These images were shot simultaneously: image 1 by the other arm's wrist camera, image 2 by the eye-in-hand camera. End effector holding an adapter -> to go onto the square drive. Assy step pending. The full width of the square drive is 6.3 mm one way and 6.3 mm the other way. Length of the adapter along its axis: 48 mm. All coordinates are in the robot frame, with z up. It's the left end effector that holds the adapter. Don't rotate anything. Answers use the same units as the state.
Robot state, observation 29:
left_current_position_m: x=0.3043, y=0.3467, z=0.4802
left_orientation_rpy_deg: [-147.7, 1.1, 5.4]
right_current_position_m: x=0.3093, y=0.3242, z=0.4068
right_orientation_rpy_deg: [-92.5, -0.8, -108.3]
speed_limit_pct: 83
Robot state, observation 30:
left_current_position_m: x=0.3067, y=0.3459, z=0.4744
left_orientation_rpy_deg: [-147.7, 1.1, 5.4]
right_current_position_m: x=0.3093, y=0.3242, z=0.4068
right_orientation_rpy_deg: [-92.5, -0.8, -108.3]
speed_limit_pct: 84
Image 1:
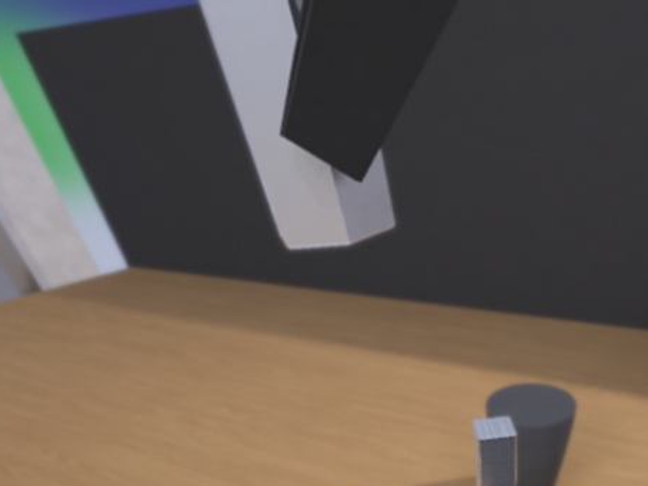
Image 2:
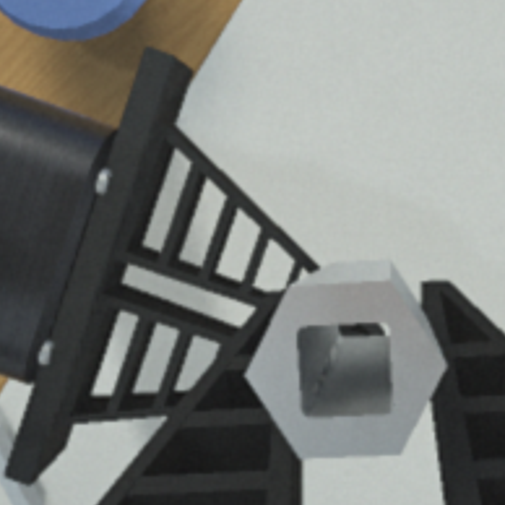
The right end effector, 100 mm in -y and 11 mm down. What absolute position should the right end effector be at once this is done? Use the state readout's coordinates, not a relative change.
x=0.3093, y=0.2242, z=0.3958
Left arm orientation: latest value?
[-147.7, 1.1, 5.4]
